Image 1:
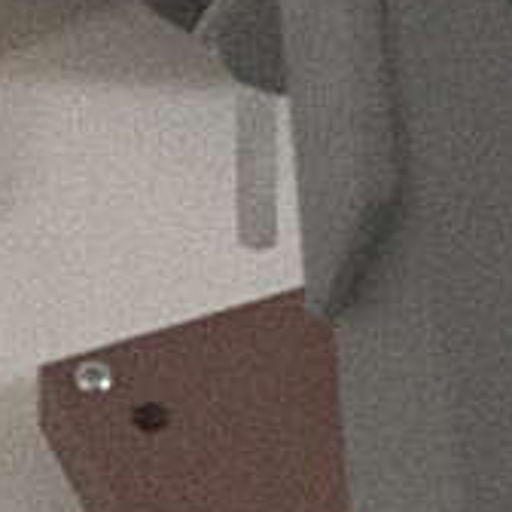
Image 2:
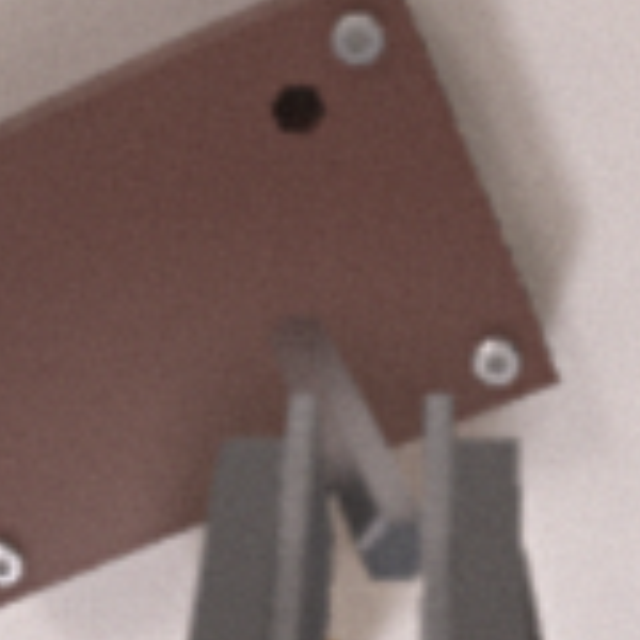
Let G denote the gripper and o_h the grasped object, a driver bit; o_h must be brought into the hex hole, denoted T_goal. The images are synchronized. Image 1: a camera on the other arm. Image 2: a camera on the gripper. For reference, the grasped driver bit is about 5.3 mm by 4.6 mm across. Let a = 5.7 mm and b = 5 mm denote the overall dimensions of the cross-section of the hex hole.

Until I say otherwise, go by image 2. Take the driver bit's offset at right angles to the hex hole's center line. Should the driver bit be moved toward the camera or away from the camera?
toward the camera
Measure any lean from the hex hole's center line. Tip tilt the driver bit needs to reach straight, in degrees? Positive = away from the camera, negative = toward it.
-3°
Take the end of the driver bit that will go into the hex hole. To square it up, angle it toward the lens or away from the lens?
Toward the lens
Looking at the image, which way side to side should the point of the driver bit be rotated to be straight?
Right
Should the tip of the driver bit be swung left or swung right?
It should be swung right.
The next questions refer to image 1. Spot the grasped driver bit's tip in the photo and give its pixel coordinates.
(257, 241)
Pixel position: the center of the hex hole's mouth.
(150, 416)
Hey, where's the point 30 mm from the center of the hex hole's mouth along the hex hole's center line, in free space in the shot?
(156, 236)
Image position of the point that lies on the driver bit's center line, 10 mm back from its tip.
(256, 167)
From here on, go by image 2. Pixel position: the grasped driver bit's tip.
(297, 339)
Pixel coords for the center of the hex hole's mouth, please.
(298, 109)
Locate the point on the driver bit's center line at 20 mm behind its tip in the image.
(343, 436)
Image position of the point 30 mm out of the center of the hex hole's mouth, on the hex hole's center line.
(292, 202)
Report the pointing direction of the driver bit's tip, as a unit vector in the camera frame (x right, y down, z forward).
[-0.27, -0.49, 0.83]
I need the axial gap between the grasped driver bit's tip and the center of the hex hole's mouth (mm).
29.2
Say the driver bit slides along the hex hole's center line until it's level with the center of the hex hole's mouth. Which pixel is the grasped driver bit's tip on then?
(301, 227)
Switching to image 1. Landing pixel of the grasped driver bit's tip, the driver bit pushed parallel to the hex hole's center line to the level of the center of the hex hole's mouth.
(246, 416)
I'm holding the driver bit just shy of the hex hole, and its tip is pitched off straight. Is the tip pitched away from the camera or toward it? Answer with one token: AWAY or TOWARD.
TOWARD
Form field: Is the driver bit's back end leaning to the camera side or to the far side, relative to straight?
The back end leans 10° to the far side.
